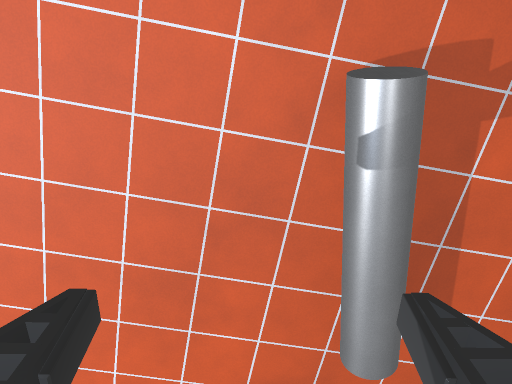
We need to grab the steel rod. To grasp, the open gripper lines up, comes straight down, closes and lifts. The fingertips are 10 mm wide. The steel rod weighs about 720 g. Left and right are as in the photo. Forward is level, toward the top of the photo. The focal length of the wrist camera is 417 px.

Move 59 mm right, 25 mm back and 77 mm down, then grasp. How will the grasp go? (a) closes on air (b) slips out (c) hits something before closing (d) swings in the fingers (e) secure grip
e

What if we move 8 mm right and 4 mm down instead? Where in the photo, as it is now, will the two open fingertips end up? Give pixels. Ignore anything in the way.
(132, 294) and (421, 298)
